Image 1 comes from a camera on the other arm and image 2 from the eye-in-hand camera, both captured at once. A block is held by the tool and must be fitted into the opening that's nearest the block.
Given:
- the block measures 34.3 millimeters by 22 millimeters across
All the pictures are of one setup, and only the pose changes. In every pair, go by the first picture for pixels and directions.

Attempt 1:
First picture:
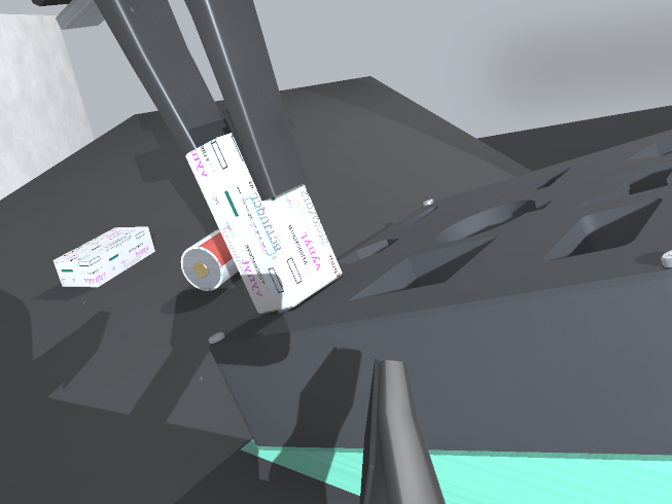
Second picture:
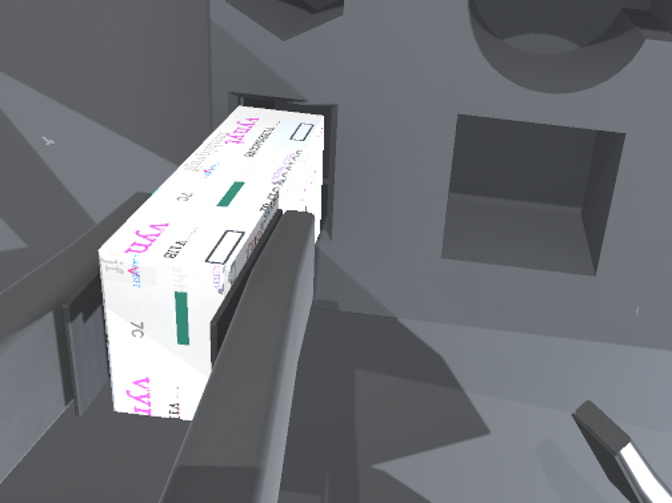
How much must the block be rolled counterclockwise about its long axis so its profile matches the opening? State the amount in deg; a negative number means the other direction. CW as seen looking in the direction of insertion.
0
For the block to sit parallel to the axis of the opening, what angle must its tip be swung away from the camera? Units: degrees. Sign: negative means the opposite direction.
0
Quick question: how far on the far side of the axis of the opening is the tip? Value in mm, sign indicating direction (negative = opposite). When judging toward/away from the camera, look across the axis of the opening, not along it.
0
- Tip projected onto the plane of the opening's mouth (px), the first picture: (301, 294)
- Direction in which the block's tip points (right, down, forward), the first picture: [0.38, 0.90, 0.20]

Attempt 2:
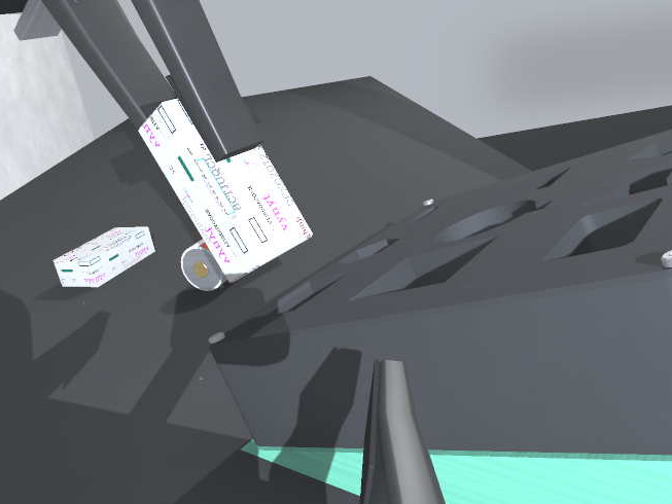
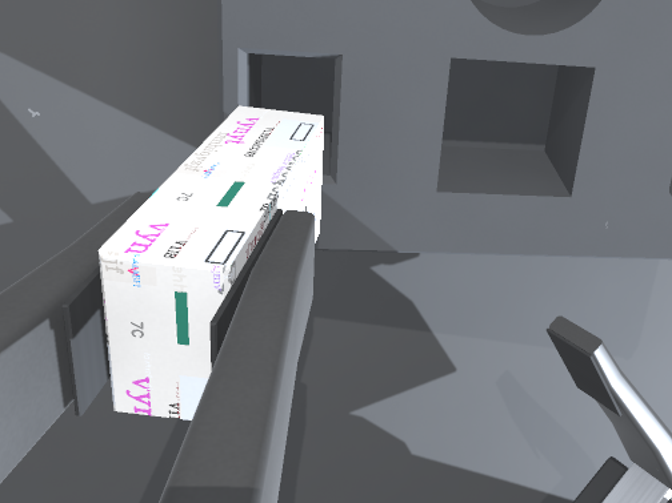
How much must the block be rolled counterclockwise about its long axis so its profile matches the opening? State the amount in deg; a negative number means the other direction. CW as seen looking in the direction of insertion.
0
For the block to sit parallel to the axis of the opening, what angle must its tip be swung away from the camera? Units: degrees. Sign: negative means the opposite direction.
7
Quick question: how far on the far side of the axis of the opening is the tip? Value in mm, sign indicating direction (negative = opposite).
-4
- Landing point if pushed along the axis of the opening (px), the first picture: (291, 301)
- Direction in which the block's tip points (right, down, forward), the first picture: [0.50, 0.86, 0.08]
